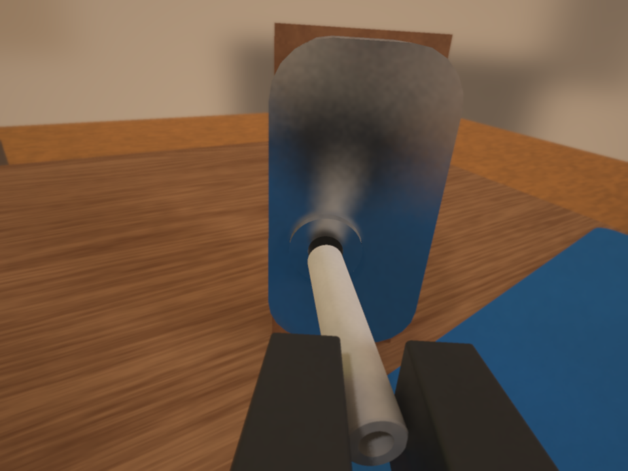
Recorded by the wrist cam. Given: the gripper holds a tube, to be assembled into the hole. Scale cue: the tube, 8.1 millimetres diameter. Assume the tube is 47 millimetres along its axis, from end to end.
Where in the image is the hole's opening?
(325, 251)
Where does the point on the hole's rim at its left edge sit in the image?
(307, 251)
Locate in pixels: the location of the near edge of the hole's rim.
(325, 236)
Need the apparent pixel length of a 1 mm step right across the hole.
4.2
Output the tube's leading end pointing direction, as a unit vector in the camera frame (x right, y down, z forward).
[-0.10, -0.40, 0.91]
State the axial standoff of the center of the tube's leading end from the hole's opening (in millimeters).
4.0 mm
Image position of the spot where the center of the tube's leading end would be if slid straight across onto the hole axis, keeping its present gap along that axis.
(325, 260)
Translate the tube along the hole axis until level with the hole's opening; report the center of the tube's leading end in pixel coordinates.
(325, 252)
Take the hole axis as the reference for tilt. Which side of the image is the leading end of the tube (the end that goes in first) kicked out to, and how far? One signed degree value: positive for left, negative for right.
8°
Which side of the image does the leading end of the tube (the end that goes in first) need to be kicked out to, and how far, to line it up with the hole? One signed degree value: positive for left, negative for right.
-8°
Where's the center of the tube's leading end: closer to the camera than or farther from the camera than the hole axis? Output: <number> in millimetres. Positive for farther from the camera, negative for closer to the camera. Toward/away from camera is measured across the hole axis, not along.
+0.1
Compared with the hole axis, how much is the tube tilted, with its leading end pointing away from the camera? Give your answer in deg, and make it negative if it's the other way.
+4
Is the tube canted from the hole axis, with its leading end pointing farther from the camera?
yes
